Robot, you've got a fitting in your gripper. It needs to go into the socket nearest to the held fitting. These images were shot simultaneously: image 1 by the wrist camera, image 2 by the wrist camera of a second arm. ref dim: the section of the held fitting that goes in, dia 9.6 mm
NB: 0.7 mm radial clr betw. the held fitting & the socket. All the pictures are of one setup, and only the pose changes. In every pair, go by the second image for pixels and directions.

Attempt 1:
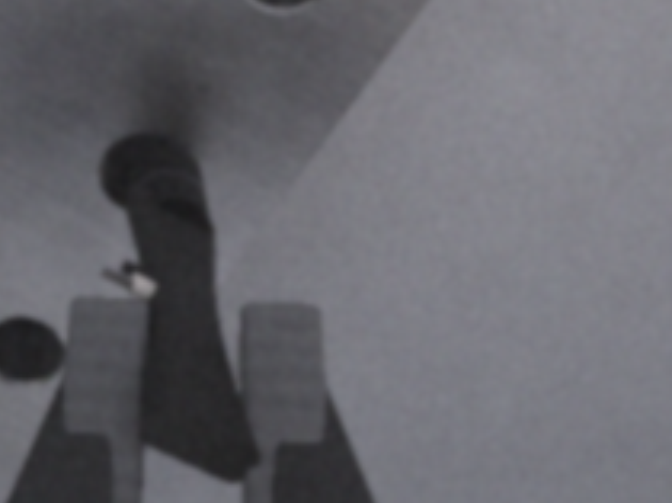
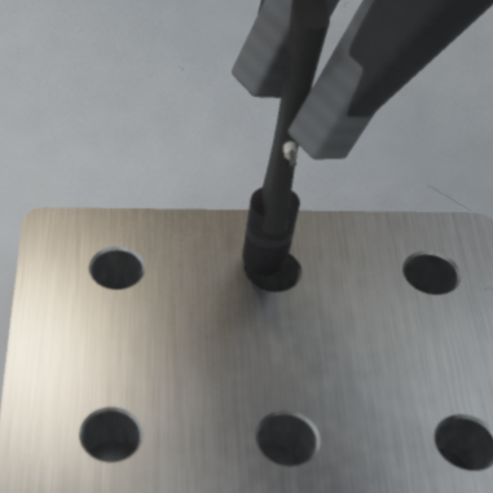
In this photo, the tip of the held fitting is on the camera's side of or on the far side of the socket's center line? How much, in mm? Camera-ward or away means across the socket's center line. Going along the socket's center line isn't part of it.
1.4 mm to the far side
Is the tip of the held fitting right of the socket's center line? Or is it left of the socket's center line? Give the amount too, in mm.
2.3 mm left
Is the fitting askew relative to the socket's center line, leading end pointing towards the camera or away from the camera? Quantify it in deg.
3 degrees towards
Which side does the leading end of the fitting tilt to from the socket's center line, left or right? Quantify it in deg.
3 degrees right
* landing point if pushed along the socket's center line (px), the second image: (263, 262)

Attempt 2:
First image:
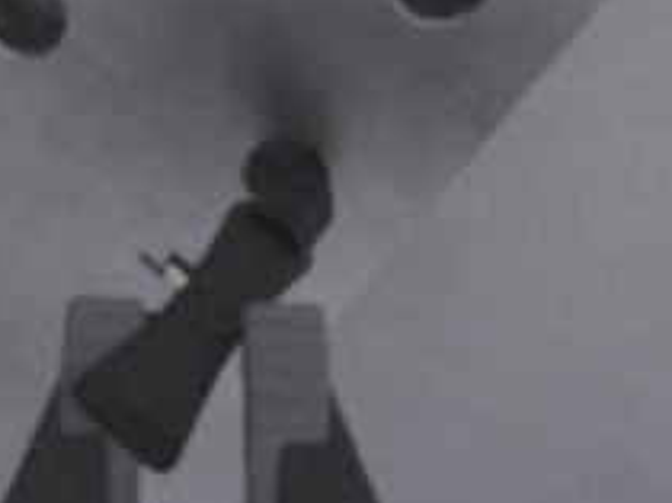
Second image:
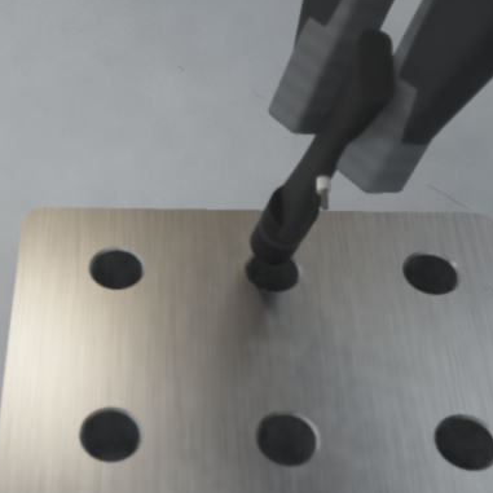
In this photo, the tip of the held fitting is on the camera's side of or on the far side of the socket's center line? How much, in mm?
1.6 mm to the far side
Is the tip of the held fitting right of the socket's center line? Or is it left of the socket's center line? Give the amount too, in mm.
1.7 mm left
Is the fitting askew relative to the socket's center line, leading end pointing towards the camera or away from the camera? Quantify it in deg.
13 degrees away
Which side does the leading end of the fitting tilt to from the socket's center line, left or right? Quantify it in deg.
9 degrees left
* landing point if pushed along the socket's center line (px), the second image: (266, 262)
